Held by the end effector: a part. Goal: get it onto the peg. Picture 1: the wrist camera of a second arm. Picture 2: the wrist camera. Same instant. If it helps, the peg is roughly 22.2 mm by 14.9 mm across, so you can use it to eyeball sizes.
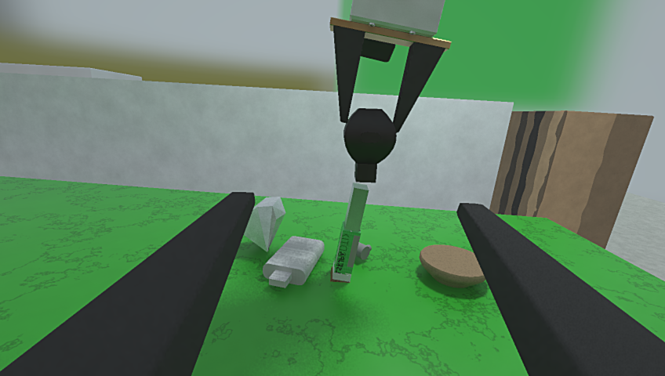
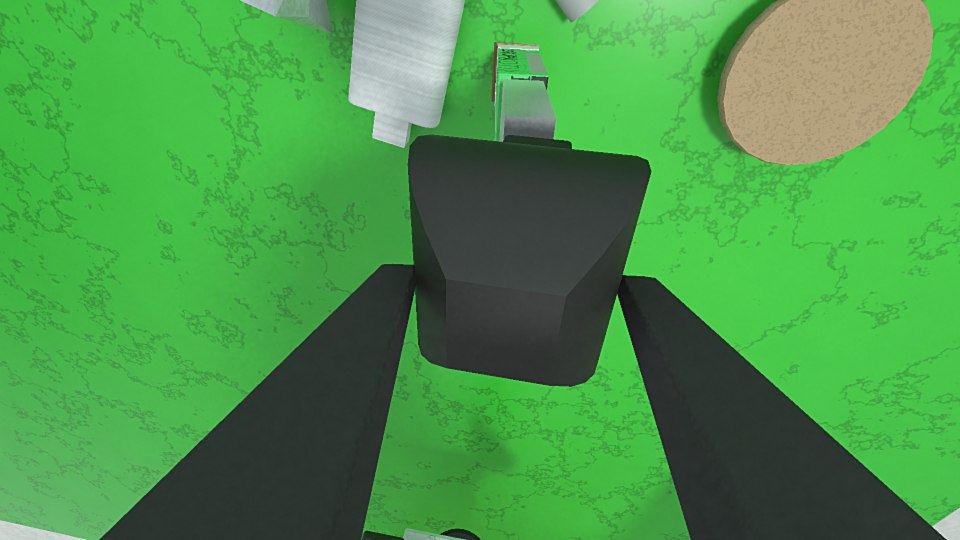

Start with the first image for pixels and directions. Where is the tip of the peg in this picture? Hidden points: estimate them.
[360, 186]
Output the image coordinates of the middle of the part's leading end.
[364, 179]
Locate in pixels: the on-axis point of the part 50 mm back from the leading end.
[368, 127]
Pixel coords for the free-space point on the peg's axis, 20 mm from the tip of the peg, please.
[364, 166]
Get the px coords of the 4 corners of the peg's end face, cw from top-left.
[352, 182], [366, 184], [368, 190], [353, 187]
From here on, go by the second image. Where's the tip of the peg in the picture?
[526, 153]
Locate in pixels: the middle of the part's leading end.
[533, 181]
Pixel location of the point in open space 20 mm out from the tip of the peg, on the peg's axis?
[530, 182]
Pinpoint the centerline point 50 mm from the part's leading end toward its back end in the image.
[512, 280]
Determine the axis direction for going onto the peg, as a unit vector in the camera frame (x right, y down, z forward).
[0.03, -0.59, 0.81]
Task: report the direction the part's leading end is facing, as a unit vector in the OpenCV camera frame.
[0.18, -0.57, 0.80]
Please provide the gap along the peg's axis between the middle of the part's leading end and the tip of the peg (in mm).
9 mm
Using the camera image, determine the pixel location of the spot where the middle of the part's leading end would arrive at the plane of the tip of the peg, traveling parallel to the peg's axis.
[531, 169]
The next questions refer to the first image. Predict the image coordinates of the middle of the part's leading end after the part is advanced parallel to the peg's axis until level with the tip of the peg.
[362, 187]
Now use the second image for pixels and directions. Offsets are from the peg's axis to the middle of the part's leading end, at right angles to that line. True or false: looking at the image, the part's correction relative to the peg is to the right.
False
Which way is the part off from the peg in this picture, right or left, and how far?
Right, 1 mm
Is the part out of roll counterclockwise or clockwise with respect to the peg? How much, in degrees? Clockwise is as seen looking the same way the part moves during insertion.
0 deg
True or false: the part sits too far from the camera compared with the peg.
True
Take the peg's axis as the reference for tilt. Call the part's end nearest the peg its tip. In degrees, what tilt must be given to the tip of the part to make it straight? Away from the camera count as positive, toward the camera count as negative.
-2°
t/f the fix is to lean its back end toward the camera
false
